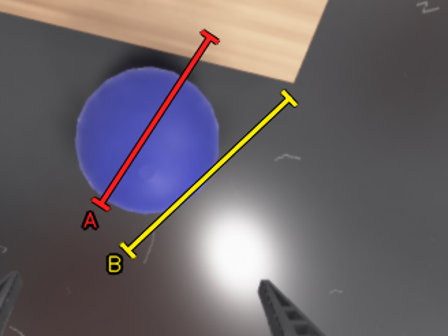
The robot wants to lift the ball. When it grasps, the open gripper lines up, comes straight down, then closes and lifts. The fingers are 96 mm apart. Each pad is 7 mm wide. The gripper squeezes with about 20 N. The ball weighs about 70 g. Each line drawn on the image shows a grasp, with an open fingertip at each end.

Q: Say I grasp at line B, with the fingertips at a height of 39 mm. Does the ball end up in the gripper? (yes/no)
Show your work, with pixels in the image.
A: Open fingertips: (127, 250) and (289, 98)
Way in: clear.
The fingers overlap it by 10 mm from their tips.
They meet a corner or a slope.
That's too steep for friction to hold.
Answer: no
